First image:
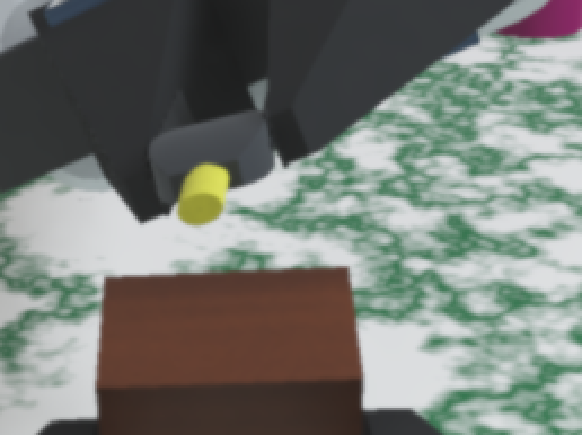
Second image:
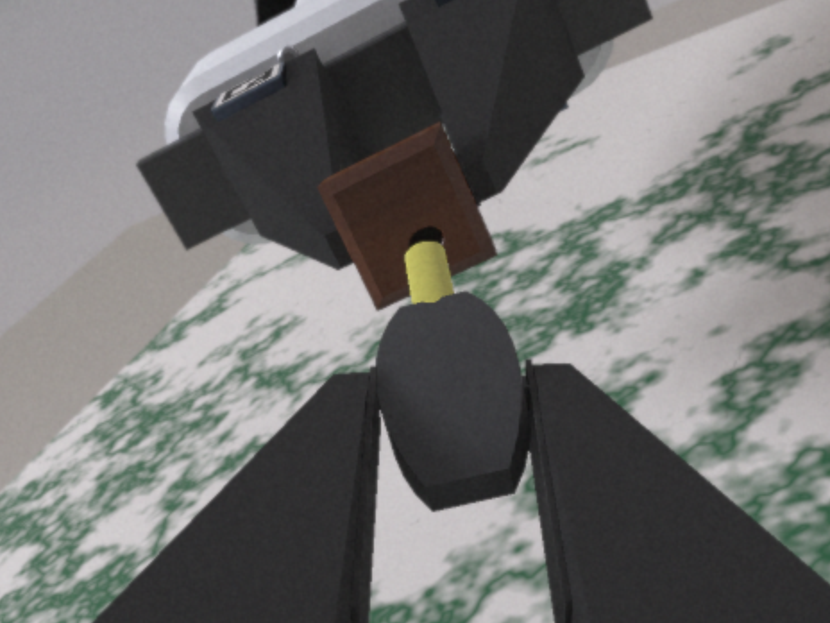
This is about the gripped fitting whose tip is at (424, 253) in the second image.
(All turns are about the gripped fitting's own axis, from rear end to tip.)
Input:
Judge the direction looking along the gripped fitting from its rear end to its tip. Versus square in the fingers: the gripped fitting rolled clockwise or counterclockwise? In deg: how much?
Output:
Counterclockwise, 9.7°
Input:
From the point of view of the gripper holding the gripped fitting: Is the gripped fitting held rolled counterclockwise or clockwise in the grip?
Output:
Counterclockwise
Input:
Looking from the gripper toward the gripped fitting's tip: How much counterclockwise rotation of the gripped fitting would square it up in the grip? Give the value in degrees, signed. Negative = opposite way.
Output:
-9.7
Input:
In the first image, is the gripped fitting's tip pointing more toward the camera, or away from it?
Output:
Toward
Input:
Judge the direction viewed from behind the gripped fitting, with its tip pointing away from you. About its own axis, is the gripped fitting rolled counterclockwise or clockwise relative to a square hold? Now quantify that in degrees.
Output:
Counterclockwise, 9.7°
